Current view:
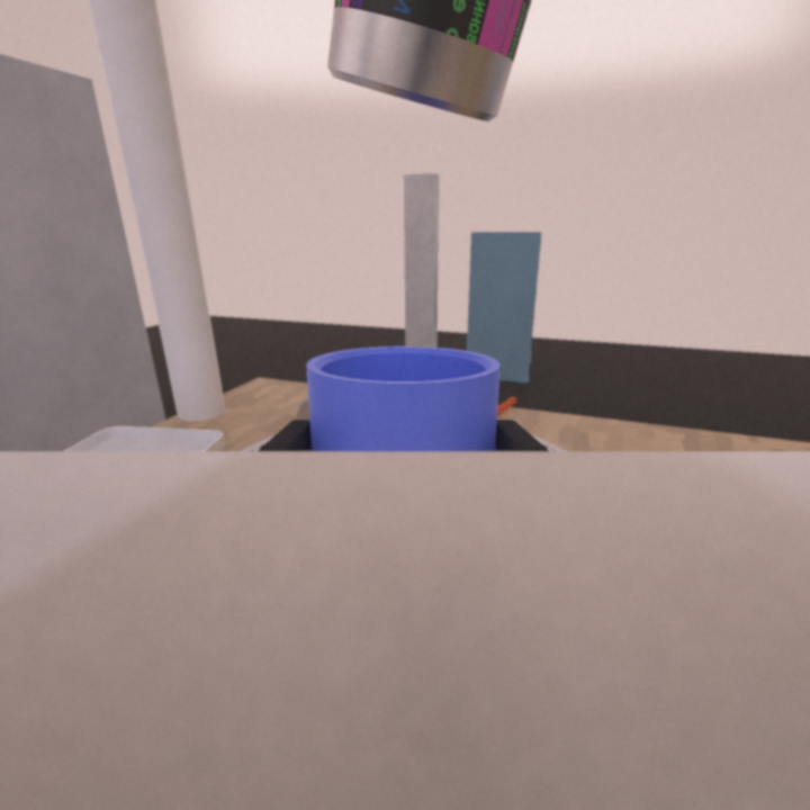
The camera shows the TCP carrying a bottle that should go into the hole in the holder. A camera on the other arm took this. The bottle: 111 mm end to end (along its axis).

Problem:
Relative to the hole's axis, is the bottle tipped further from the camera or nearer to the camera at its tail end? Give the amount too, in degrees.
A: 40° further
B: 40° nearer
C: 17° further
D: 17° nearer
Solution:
D
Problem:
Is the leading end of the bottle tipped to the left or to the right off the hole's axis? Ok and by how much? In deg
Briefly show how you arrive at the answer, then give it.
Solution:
Leading end at (412, 99)
10 mm back along its center line: (421, 58)
If it were straight, that would be at (412, 59)
The difference has a component of 8.2 px to the right
At about 3.49 px/mm, that's 8.2 / 3.49 = 2.3 mm
Its tail end leans asin(2.3 / 10) = 13° that way, so its leading end points to the left
=> left, 13°
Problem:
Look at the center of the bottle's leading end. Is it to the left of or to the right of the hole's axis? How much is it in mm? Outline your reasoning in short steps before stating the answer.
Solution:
Leading end at (412, 99), hole at (403, 361)
Gap along the axis ≈ 78.3 mm
Pushed straight in, it lands at (411, 361)
Its miss has a component of 7.8 px to the right
Scale that way ≈ 2.9 px/mm
Offset = 7.8 / 2.9 = 2.7 mm
=> right, 2.7 mm
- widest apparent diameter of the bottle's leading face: 162 px
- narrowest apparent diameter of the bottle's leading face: 4 px
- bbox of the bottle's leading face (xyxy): [333, 77, 488, 121]
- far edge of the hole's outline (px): (403, 348)
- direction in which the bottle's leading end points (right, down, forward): [-0.23, 0.80, 0.55]
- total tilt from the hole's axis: 22°
